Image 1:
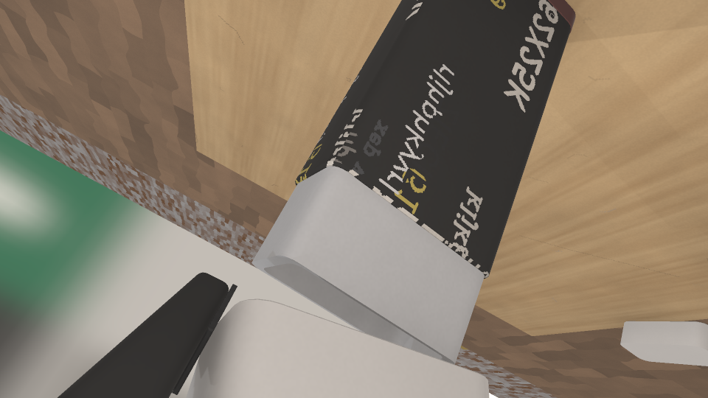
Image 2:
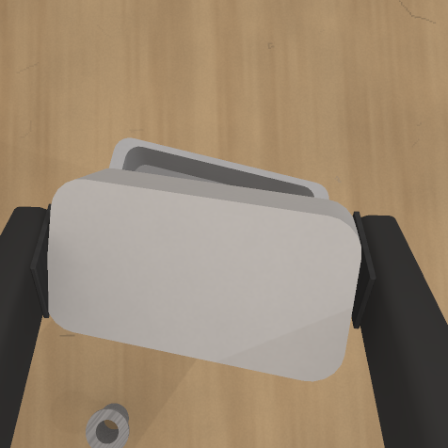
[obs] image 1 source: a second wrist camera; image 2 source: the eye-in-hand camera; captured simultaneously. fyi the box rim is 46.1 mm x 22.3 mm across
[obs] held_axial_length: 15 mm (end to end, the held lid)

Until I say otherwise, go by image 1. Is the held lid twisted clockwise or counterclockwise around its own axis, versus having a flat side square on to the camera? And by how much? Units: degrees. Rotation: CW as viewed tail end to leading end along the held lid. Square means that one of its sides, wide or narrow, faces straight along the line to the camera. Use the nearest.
27 degrees clockwise

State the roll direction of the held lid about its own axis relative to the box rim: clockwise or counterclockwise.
Counterclockwise

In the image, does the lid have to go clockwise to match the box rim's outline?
Yes.

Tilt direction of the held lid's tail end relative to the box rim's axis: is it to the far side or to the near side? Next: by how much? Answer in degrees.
14 degrees to the near side

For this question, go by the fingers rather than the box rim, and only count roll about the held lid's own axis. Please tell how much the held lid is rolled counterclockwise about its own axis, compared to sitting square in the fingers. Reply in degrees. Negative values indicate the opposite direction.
-5

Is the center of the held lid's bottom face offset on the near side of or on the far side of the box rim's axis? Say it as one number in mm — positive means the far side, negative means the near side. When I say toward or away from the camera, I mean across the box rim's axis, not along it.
-9

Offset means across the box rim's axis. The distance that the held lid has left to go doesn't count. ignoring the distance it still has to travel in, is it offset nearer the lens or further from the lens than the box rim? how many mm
nearer the lens, 9 mm

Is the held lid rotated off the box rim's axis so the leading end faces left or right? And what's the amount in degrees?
16 degrees left
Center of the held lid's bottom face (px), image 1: (348, 361)
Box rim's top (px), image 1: (352, 313)
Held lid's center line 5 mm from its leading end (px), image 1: (344, 388)
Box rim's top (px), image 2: (211, 211)
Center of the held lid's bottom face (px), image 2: (208, 254)
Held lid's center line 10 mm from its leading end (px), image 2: (197, 269)
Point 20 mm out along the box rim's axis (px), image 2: (216, 198)
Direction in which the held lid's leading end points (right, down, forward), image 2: [0.24, -0.16, 0.96]
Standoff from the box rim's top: 10 mm
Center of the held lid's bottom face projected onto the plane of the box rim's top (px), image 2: (206, 256)
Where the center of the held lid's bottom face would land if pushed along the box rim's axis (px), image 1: (370, 311)

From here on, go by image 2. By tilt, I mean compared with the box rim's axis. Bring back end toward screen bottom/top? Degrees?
Toward screen top, 17°

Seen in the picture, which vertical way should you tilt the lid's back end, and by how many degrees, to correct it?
Up, 17°
